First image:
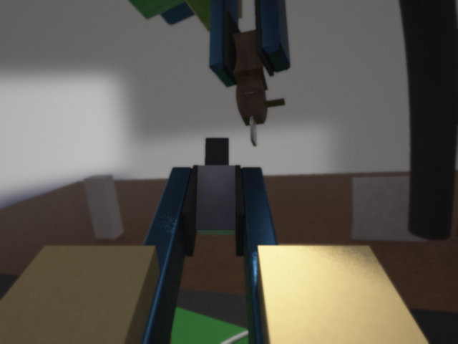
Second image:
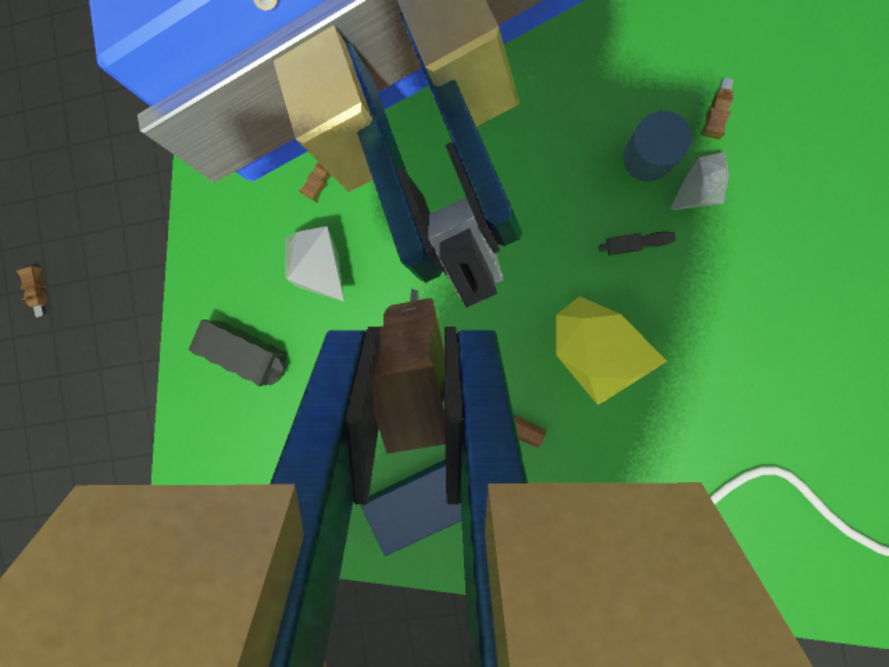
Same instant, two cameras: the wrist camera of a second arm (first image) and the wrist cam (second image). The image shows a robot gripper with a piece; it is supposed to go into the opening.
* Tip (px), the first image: (253, 143)
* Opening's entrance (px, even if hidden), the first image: (217, 144)
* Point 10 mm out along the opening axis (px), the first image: (218, 112)
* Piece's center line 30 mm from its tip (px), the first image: (250, 53)
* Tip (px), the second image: (417, 300)
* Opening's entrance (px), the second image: (469, 277)
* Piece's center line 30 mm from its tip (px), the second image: (410, 397)
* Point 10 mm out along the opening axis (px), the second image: (472, 301)
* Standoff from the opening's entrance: 0.2 mm
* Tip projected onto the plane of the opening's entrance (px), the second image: (417, 299)
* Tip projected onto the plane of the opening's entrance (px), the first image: (253, 144)
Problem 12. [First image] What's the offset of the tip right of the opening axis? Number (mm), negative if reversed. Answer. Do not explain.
10.0
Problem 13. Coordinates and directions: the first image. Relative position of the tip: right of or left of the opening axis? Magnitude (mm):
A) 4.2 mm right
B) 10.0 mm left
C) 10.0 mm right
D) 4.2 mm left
C
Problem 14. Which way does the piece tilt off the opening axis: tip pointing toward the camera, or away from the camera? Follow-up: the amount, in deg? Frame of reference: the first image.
Away, 1.0°
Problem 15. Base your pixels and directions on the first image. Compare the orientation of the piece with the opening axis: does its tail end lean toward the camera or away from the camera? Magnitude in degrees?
Toward, 1.0°
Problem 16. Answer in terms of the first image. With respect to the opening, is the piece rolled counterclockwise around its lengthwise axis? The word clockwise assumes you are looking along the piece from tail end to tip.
No
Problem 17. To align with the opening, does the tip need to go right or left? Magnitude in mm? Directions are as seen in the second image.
Right, 9.2 mm
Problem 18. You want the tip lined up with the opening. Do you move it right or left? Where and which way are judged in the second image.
Right
